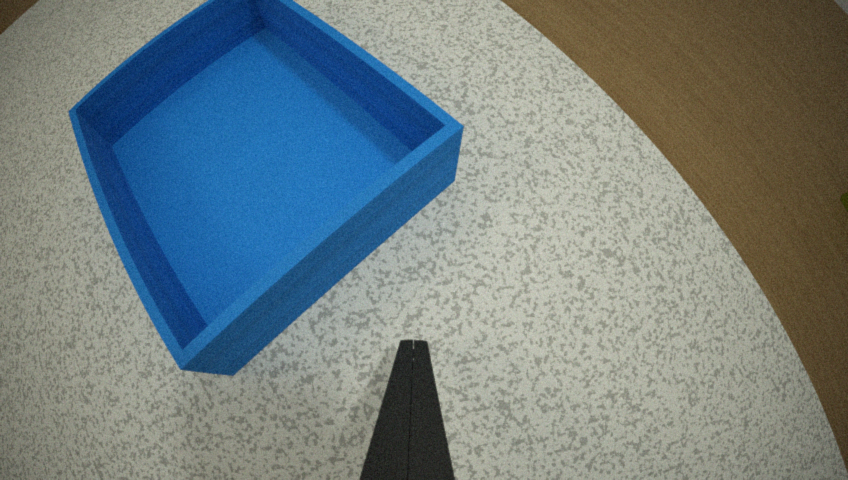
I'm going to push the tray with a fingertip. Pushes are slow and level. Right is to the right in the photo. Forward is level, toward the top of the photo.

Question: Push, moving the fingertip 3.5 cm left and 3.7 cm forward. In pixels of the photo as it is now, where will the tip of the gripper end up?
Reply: [308, 231]

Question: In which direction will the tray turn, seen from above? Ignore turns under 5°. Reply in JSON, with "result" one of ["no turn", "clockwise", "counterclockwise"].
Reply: {"result": "no turn"}
